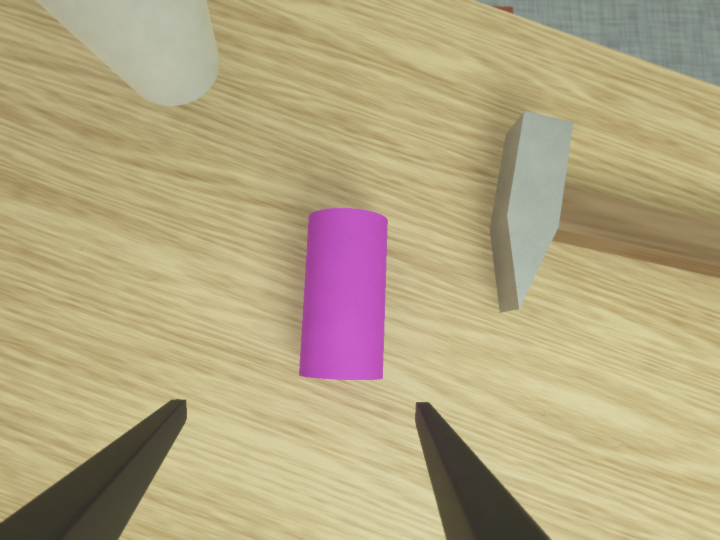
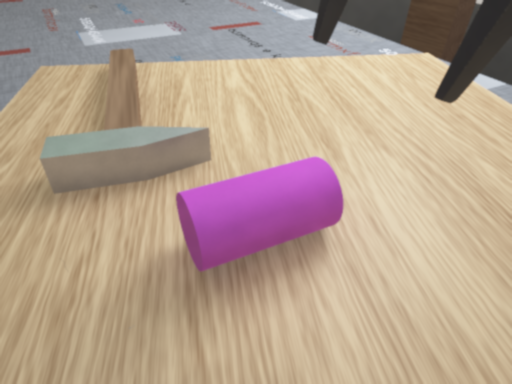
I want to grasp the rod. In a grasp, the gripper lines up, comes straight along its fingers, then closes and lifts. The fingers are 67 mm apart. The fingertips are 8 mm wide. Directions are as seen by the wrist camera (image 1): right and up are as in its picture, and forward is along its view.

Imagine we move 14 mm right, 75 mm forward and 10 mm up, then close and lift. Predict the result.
It's held firmly, and lifts cleanly.

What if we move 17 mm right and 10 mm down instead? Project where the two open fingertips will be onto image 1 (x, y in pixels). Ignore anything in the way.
(244, 443) and (471, 445)

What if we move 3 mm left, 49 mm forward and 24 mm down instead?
(225, 431) and (392, 432)

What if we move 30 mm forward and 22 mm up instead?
(219, 322) and (405, 326)

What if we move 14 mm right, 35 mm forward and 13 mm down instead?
(261, 414) and (441, 416)

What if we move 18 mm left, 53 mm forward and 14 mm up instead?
(193, 335) and (356, 338)

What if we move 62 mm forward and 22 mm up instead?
(242, 313) and (397, 316)
